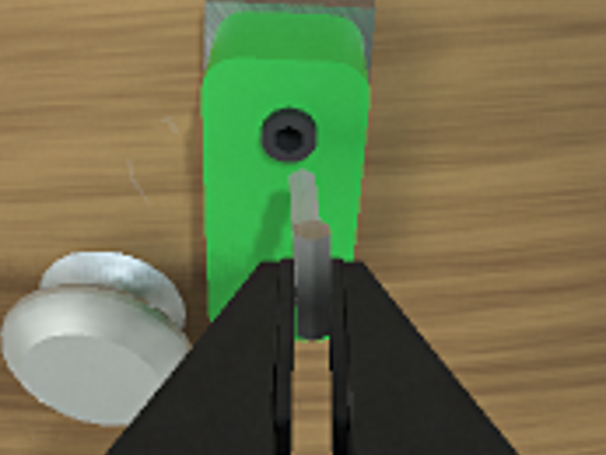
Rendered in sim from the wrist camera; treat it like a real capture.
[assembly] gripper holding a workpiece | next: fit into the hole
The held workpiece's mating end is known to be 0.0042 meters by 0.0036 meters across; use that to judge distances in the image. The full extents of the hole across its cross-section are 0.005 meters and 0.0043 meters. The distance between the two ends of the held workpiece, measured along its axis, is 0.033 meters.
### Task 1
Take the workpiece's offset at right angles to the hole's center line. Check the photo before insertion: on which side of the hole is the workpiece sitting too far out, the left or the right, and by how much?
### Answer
The right, 2.1 mm

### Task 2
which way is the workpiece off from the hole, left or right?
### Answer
right

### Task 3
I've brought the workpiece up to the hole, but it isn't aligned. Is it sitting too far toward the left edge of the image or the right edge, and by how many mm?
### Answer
The right edge, 2.1 mm

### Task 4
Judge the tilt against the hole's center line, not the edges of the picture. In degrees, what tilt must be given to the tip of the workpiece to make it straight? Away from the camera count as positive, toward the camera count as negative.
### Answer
-8°

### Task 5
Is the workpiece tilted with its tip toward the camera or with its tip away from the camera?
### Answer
It's tilted 8° with its tip away from the camera.

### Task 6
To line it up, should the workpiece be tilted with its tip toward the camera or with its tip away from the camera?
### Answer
Tilt it 8° with its tip toward the camera.

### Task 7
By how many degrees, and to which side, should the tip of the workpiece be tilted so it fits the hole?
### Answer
2° to the right
